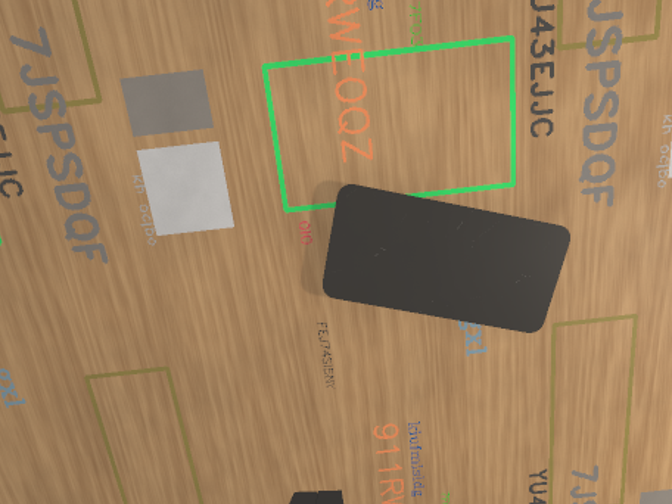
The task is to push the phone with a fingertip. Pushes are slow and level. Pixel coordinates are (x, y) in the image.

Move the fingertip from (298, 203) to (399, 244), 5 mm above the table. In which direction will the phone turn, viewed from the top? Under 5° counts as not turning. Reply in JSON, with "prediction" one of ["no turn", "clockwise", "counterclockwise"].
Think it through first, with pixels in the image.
In the image, it goes mostly right.
The center of mass is at (443, 261).
The push's line passes through the center of mass.
Pushing right, through the center of mass, slides it with almost no turn.
Answer: {"prediction": "no turn"}
